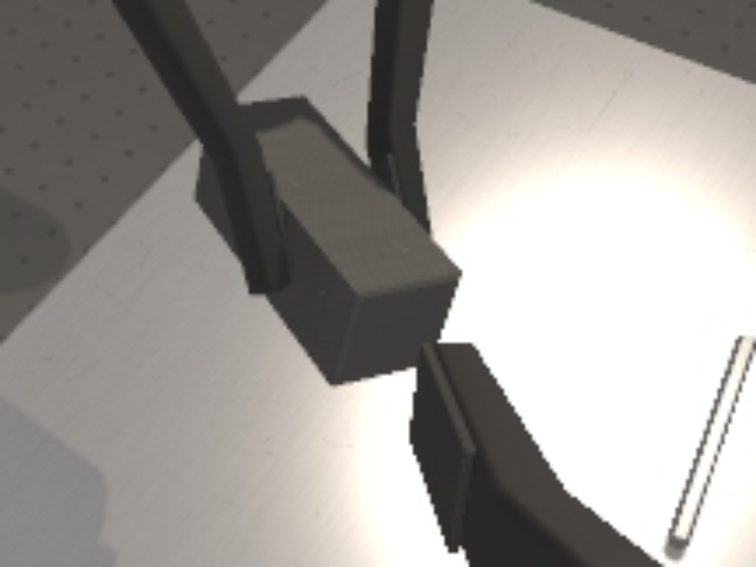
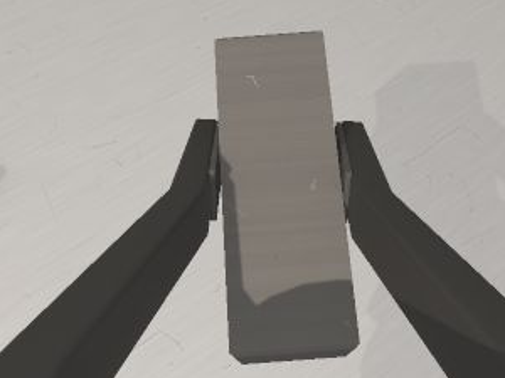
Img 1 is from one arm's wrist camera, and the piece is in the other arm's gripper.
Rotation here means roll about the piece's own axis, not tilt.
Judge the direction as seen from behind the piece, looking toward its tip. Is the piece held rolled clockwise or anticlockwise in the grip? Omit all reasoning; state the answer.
Anticlockwise
